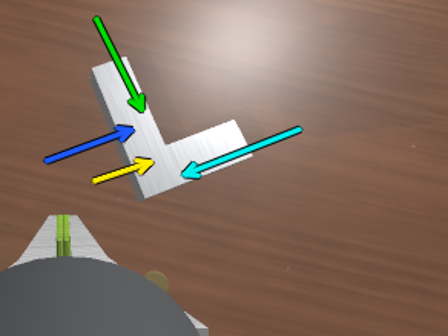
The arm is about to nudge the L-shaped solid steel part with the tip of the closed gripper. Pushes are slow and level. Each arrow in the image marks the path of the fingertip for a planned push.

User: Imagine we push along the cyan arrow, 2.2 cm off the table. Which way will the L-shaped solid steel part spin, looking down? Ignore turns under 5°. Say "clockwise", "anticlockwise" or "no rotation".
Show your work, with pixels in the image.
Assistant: The push goes from (299, 129) to (184, 174).
In the image, it goes mostly left.
The center of mass is at (157, 137).
The push's line passes below the center of mass.
Pushing left, below the center of mass, turns it clockwise.
Answer: clockwise
